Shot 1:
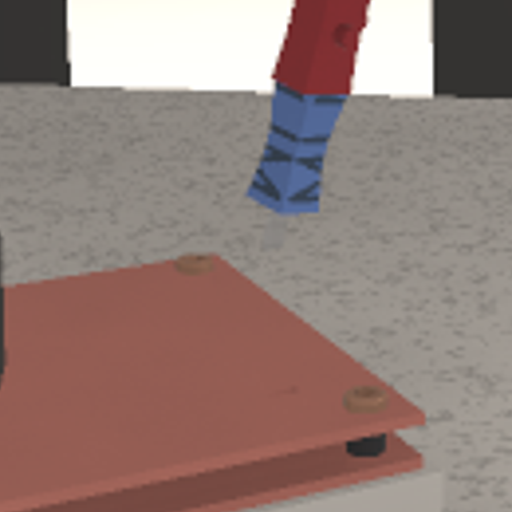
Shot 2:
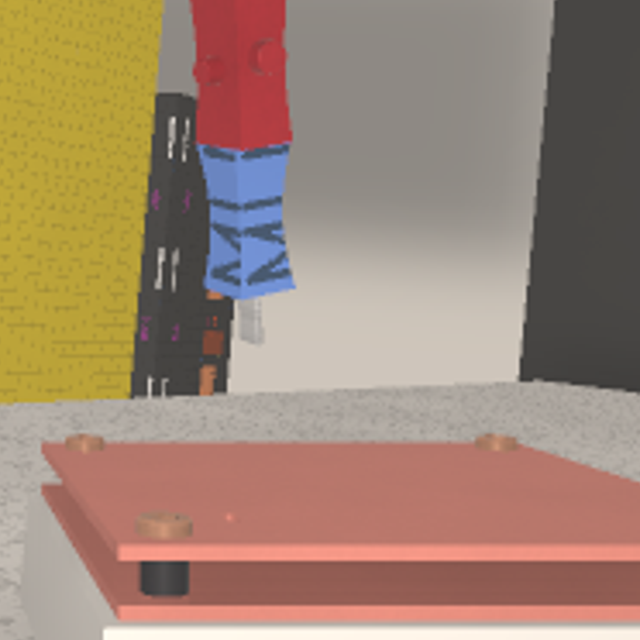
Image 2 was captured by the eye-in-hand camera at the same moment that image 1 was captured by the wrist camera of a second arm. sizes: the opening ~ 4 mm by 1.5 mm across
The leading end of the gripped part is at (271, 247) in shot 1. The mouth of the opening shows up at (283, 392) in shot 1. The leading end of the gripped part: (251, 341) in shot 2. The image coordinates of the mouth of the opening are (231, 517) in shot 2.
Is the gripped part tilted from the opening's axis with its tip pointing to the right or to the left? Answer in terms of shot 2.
Right

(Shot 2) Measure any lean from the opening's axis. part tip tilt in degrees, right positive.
3

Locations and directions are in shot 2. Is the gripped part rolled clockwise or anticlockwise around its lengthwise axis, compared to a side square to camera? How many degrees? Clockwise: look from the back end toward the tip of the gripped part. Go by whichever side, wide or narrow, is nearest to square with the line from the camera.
Hard to tell from this view: somewhere between 19° anticlockwise and 67° anticlockwise. A closer look or another angle would help.

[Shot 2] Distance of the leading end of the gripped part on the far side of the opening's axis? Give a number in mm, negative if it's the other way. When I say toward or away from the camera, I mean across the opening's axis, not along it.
+1.0

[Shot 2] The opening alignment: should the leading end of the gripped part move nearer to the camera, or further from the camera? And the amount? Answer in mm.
Nearer, 1.0 mm

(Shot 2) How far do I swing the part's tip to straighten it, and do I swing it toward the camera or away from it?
13°, toward the camera

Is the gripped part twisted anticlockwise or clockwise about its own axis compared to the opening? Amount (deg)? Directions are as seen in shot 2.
Can't tell exactly from this view: somewhere between 1° anticlockwise and 35° anticlockwise. A closer look or another angle would help.
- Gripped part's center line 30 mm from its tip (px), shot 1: (326, 22)
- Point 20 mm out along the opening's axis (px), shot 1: (281, 243)
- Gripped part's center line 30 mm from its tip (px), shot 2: (239, 60)
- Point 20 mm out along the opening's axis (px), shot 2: (233, 331)
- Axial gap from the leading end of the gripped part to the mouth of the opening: 18.9 mm
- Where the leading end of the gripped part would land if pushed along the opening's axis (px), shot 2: (249, 516)
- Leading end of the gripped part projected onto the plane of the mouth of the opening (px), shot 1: (273, 387)

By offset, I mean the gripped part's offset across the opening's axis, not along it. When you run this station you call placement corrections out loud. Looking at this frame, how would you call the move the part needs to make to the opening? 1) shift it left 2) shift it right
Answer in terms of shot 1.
2
